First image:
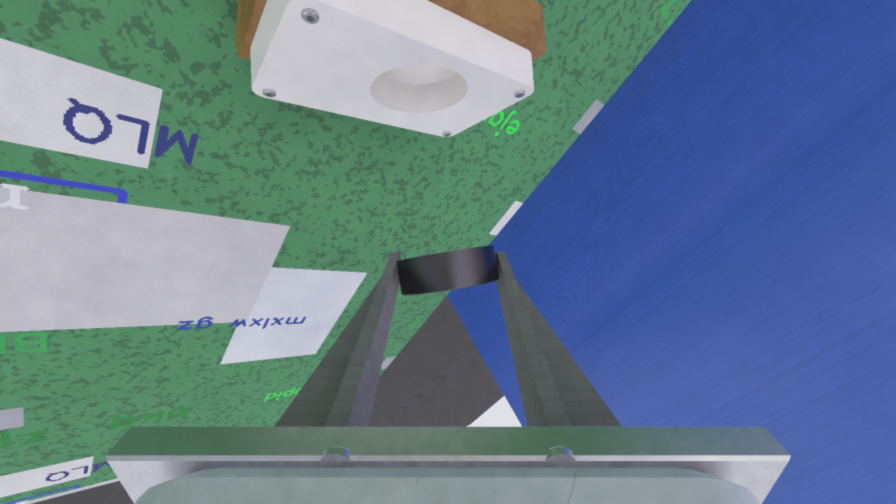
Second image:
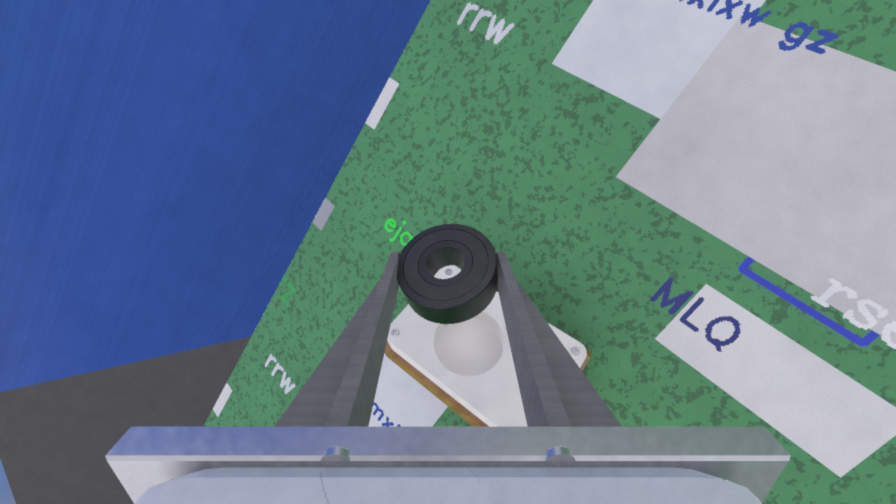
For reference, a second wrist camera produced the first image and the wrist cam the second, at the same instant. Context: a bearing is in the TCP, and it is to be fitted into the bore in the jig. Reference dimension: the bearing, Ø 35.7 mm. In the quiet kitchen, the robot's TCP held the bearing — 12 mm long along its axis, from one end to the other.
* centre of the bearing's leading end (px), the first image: (445, 253)
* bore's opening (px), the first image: (419, 91)
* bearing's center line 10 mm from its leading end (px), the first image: (449, 280)
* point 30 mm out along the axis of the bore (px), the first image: (424, 171)
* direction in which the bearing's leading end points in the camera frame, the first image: [-0.16, -0.99, 0.03]
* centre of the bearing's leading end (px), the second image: (450, 280)
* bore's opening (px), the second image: (468, 340)
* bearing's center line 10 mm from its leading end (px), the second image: (446, 265)
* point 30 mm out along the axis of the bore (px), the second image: (467, 315)
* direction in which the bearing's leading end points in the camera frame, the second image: [0.16, 0.58, 0.80]
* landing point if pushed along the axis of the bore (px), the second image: (457, 340)
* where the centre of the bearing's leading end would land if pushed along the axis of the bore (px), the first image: (435, 91)
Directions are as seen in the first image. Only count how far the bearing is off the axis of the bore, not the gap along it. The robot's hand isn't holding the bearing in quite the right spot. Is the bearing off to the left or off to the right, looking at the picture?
It's off to the right.
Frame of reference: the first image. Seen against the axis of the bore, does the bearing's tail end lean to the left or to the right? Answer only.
right
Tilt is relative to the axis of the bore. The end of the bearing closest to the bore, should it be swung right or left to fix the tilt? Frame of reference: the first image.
It should be swung right.
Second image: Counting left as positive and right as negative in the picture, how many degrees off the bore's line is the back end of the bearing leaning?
6°
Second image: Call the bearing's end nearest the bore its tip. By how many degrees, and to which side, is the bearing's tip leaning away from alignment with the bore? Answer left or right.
6 degrees, right
